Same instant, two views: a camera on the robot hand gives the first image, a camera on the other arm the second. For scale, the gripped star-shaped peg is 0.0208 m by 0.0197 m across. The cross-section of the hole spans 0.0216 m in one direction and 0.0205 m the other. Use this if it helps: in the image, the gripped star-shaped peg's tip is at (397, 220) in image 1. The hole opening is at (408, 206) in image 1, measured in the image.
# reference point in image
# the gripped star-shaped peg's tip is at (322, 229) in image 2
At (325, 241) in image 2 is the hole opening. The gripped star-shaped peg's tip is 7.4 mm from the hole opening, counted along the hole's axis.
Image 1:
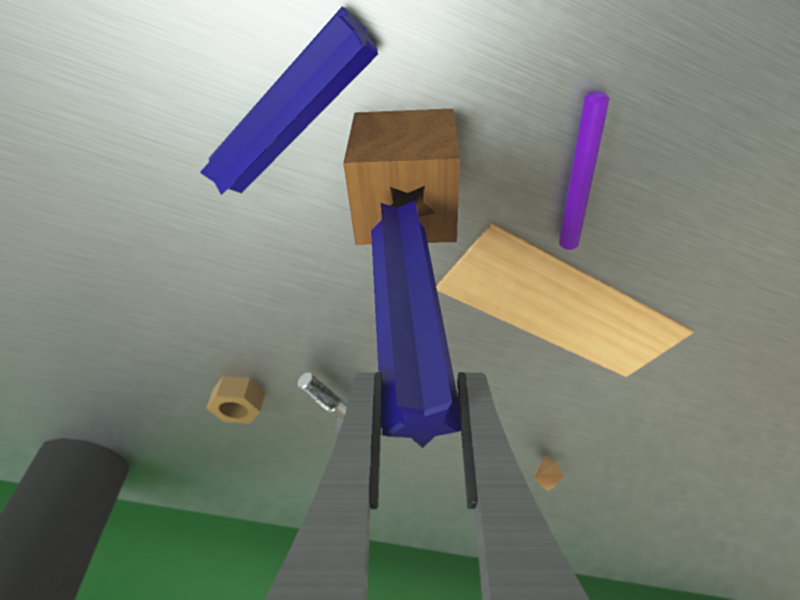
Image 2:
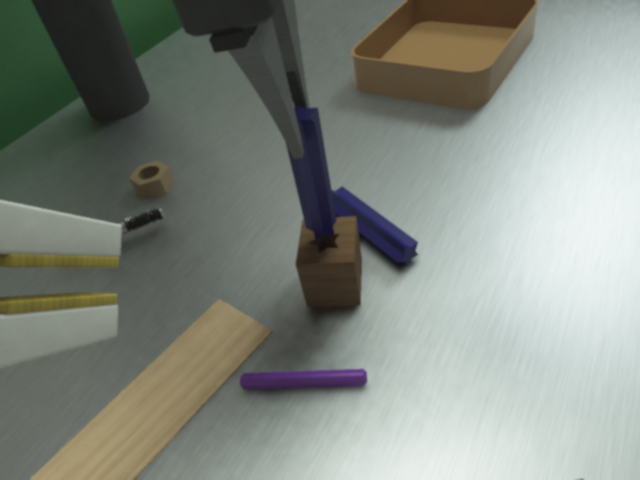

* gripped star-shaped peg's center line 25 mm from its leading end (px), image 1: (402, 260)
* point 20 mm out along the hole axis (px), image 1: (407, 237)
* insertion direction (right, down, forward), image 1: [0.02, -0.70, 0.72]
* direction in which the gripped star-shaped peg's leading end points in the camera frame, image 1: [-0.08, -0.67, 0.73]
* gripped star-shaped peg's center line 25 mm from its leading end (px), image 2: (317, 202)
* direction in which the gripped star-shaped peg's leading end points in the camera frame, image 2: [0.13, 0.64, 0.76]
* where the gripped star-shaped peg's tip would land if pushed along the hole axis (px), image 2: (324, 237)
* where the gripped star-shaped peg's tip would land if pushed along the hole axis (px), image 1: (398, 209)
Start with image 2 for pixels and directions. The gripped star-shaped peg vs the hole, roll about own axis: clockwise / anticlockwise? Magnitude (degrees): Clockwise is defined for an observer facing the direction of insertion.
3° clockwise
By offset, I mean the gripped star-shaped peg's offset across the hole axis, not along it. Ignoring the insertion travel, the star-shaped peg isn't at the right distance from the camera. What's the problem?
It's too far from the camera.
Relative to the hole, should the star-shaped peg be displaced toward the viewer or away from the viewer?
Toward the viewer
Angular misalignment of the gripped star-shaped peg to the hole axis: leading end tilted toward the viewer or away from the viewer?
away
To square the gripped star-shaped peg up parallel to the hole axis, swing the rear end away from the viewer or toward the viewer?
away
